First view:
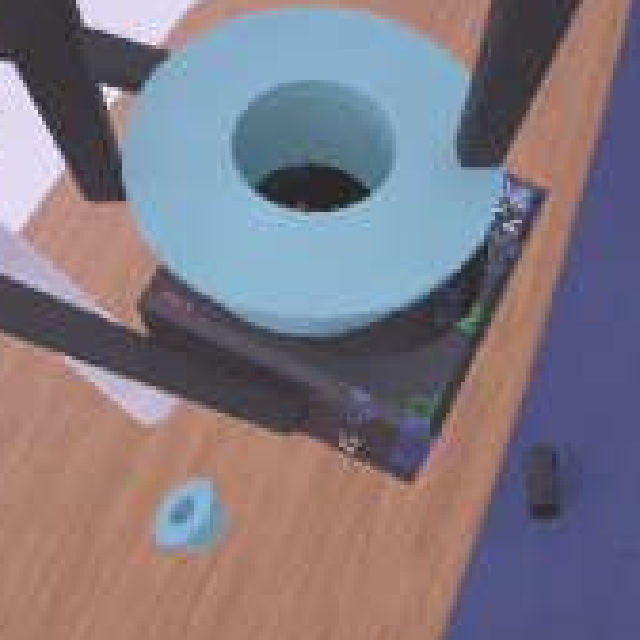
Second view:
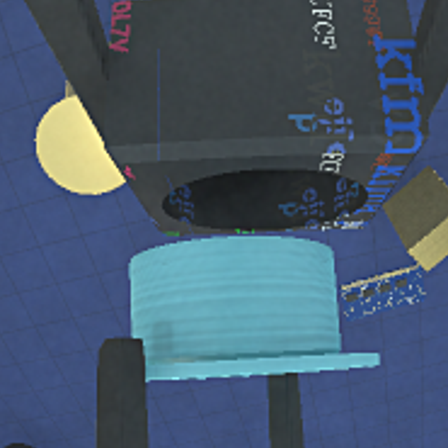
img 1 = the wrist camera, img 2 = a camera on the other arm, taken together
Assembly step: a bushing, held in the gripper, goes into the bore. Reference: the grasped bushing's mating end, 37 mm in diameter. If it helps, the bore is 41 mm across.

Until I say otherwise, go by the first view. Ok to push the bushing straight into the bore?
Not yet. Move the bushing 9 mm to the right and 4 mm away from the viewer. Then slide it straight in.
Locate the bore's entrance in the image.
(363, 242)
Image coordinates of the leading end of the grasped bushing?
(310, 222)
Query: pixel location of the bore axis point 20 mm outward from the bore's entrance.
(373, 177)
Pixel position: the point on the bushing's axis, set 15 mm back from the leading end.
(312, 166)
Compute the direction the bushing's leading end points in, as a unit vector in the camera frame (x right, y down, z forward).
[-0.01, 0.35, 0.94]
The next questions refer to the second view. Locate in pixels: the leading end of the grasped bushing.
(231, 261)
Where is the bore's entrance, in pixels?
(265, 204)
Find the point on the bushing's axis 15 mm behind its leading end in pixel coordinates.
(236, 343)
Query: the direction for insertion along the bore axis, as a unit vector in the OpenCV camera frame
[-0.04, -0.98, 0.17]
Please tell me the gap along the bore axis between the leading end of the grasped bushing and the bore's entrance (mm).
12
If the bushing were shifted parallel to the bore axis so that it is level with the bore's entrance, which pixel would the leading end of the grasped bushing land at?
(229, 196)
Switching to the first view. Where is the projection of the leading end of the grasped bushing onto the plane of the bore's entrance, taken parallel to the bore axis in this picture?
(309, 259)
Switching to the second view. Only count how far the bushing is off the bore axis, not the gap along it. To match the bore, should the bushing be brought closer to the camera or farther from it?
Farther
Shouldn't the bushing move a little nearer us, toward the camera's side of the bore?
No
